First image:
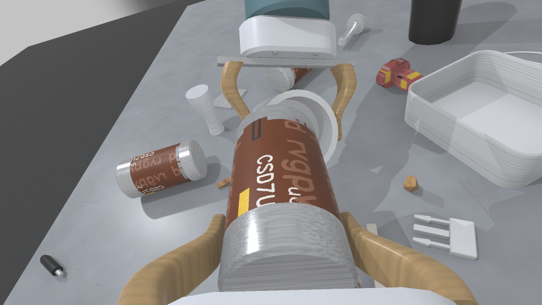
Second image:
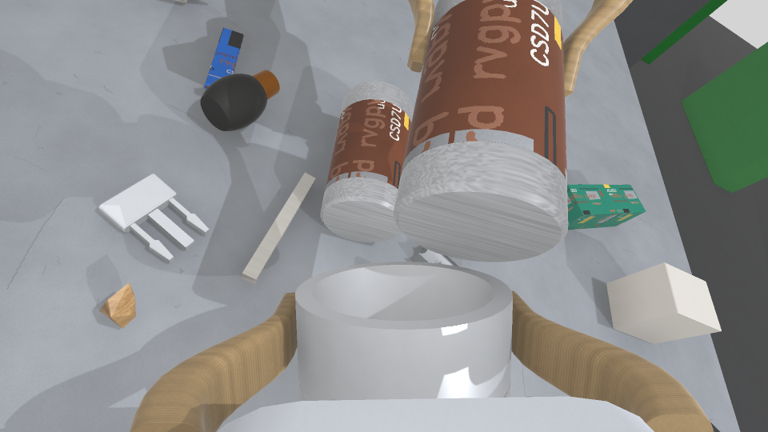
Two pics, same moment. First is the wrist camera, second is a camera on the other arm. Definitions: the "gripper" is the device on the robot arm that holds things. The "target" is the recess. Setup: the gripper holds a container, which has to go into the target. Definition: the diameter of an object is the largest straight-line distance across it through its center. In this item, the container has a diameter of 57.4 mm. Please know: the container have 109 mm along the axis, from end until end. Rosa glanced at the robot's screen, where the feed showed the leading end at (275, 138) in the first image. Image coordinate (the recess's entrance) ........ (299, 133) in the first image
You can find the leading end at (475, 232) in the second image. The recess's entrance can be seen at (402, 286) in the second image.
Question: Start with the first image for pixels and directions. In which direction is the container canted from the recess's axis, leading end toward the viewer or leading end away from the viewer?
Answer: Away
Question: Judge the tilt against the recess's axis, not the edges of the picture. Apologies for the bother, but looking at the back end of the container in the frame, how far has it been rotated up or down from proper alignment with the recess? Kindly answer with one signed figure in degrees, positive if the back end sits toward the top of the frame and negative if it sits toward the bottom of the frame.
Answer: -33.4°
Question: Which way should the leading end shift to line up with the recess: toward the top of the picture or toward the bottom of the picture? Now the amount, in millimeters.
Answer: Up, 5 mm
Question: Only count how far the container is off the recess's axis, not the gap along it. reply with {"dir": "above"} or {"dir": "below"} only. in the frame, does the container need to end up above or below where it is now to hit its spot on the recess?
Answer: {"dir": "above"}
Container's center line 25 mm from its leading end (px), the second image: (480, 171)
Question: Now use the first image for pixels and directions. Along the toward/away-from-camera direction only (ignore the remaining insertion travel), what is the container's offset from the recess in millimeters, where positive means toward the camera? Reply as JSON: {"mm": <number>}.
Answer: {"mm": 25}
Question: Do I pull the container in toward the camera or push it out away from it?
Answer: Push it out away from the camera, 25 mm.
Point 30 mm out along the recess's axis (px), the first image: (314, 134)
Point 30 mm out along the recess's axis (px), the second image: (401, 198)
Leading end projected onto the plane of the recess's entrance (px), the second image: (474, 283)
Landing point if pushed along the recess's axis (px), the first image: (269, 137)
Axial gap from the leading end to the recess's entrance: 18 mm
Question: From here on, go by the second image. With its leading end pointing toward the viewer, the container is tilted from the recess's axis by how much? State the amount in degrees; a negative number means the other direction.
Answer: 34.0
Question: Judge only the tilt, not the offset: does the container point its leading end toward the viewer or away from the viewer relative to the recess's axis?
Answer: Toward
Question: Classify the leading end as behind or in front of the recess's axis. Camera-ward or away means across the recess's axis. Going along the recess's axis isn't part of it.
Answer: Behind
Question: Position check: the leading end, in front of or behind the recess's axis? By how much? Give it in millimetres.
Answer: Behind, 6 mm
